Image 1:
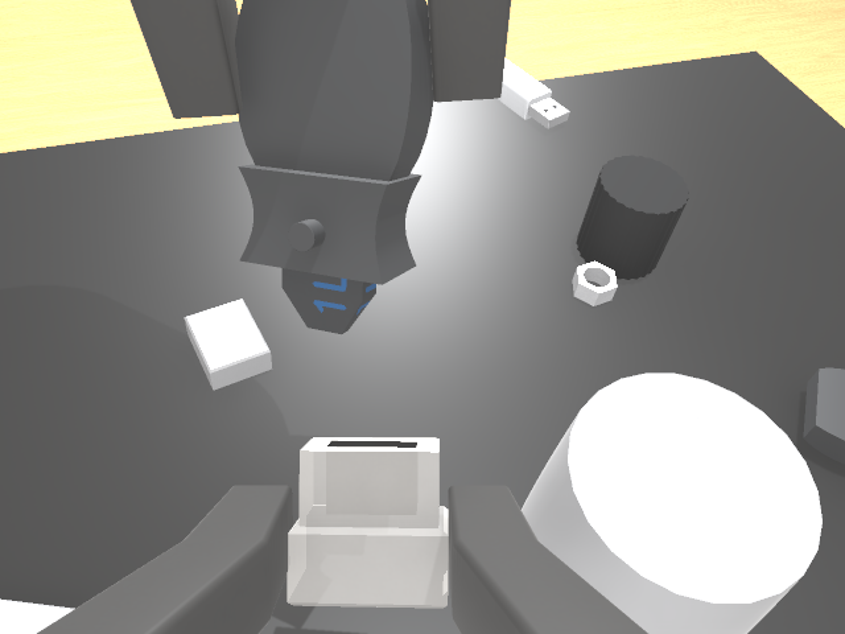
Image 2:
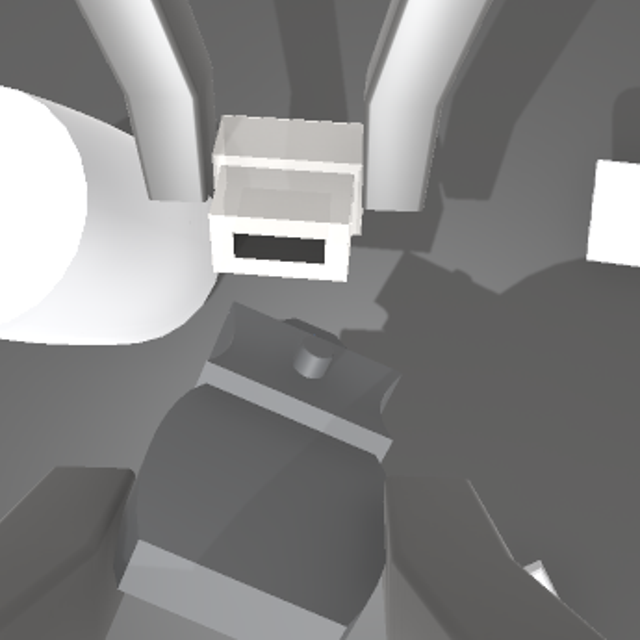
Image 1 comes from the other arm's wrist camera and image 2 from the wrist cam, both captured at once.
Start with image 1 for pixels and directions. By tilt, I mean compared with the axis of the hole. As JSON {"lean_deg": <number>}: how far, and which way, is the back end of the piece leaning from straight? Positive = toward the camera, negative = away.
{"lean_deg": 18}
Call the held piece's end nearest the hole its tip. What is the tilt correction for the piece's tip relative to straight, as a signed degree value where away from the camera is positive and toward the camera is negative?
-18°
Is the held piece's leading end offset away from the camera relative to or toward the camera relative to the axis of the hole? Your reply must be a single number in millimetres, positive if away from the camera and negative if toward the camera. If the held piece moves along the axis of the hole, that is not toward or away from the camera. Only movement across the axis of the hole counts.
-2
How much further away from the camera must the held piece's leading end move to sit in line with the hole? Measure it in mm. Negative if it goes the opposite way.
2
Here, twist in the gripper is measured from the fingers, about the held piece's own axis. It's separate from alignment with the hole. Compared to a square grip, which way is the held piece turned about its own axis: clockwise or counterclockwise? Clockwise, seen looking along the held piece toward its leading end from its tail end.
Clockwise
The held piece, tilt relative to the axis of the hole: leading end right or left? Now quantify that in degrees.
2° left
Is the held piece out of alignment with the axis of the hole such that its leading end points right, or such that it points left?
Left
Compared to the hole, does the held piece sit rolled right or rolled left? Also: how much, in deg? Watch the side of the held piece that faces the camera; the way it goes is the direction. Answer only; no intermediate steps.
19° left
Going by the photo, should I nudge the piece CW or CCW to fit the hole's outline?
Nudge it 19° CCW.
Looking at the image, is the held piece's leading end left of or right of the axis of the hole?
Left
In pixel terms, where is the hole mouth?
(373,444)
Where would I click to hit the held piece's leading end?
(327,329)
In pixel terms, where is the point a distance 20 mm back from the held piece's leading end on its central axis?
(330,205)
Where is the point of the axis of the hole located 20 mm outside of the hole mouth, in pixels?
(373,322)
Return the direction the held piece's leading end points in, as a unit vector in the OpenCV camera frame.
[-0.06, 0.95, 0.31]
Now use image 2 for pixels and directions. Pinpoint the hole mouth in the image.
(279,248)
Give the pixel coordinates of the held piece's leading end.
(312,332)
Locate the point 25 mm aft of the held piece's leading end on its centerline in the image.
(280,440)
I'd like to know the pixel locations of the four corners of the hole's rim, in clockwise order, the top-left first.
(233,233), (325,239), (324,264), (234,257)
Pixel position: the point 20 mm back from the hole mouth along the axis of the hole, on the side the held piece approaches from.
(262,346)
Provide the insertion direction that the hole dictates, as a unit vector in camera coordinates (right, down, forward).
[0.10, -0.66, 0.74]
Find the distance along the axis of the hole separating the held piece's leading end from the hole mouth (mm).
19
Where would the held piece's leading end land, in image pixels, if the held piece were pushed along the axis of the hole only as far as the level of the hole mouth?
(324,240)
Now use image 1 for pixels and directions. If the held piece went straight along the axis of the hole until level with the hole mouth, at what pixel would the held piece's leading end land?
(327,446)
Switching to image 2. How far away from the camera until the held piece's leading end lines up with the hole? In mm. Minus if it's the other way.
3
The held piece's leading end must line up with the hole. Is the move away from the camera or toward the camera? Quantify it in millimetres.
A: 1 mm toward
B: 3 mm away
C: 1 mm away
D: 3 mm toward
B
